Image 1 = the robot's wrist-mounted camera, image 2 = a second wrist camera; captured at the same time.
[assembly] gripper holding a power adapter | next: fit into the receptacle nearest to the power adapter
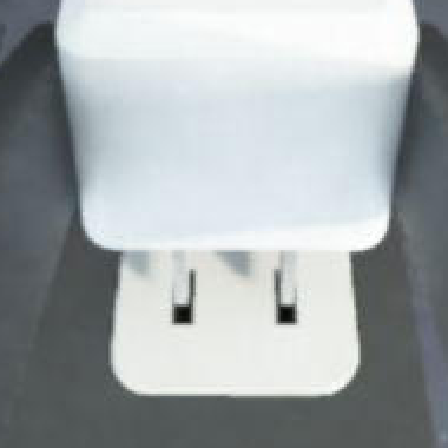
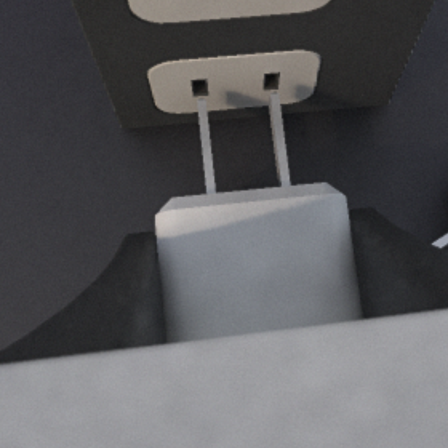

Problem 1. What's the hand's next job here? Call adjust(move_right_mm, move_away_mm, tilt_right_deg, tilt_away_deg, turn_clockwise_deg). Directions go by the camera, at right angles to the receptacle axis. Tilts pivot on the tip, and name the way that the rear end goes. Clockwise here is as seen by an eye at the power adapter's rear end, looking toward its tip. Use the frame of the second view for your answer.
adjust(0.0, -0.1, 0, 0, 0)
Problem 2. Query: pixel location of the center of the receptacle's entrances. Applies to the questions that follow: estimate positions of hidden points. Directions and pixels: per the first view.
x=234, y=296
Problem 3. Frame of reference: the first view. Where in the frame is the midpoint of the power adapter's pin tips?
x=234, y=281
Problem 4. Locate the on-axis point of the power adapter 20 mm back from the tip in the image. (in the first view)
x=235, y=178
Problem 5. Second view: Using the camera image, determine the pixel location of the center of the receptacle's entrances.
x=235, y=84
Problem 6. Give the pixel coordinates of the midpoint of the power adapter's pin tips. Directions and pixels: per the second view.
x=237, y=101
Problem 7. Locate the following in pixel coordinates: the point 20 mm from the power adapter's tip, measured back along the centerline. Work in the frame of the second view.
x=250, y=210
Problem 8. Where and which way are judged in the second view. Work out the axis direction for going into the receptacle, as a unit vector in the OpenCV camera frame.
[-0.13, -0.97, 0.20]
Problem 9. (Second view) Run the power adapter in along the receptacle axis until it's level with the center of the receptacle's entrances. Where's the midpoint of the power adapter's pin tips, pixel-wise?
x=235, y=84
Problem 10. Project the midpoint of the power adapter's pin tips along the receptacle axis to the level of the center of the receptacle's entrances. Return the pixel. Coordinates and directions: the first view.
x=234, y=295
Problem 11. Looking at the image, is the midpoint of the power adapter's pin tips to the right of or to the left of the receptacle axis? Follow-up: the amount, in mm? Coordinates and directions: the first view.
0 mm
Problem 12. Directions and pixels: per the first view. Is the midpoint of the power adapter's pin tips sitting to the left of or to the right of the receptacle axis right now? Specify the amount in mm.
0 mm
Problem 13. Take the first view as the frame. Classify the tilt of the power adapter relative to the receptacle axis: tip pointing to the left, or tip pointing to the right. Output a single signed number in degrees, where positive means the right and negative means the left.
0
